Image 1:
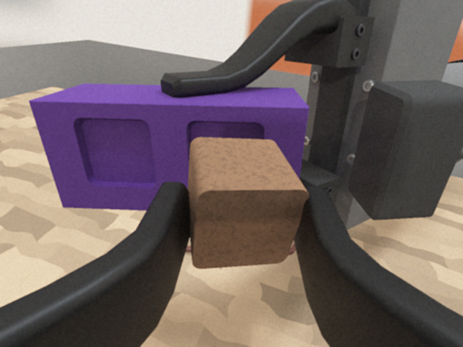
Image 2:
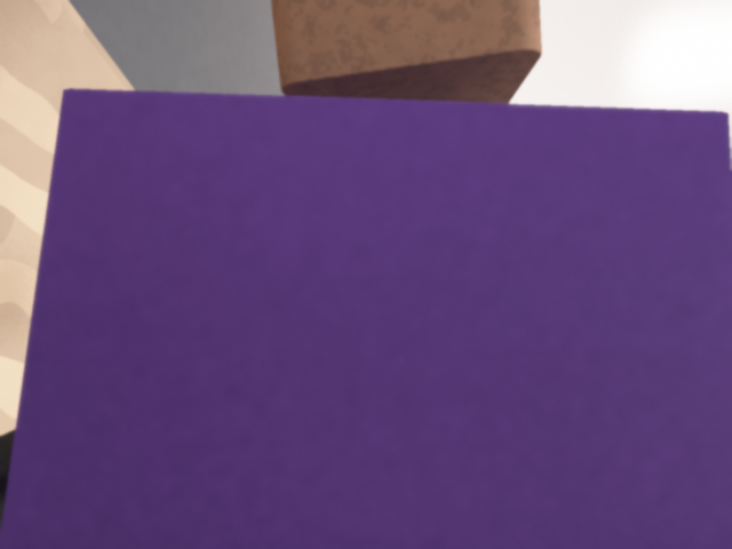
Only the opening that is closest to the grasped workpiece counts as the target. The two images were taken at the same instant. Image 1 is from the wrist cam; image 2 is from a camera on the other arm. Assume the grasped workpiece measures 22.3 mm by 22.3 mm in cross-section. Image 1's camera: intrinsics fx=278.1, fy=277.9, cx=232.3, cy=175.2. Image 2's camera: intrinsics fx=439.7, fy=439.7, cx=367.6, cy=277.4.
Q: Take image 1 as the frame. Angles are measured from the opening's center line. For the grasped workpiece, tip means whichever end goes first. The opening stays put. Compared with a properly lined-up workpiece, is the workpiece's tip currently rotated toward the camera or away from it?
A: The tip is rotated 6° toward the camera.
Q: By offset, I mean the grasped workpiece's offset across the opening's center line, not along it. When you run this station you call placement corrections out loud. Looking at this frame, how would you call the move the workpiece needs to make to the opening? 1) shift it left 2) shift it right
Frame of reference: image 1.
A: 1
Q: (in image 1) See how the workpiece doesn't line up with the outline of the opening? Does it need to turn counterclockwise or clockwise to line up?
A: counterclockwise
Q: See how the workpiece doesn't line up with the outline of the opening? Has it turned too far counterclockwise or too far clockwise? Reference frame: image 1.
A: clockwise
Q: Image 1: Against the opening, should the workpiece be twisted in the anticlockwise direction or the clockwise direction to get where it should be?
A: anticlockwise
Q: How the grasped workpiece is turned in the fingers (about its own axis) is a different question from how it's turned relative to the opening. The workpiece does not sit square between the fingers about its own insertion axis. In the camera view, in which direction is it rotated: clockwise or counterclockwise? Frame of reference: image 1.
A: Clockwise
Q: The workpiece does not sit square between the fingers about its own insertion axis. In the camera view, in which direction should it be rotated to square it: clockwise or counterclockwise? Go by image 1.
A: Counterclockwise
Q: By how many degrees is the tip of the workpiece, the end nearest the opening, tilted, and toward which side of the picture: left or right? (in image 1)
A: 15° to the left
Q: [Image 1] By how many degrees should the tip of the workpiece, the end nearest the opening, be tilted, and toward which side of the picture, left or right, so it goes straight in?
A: 15° to the right
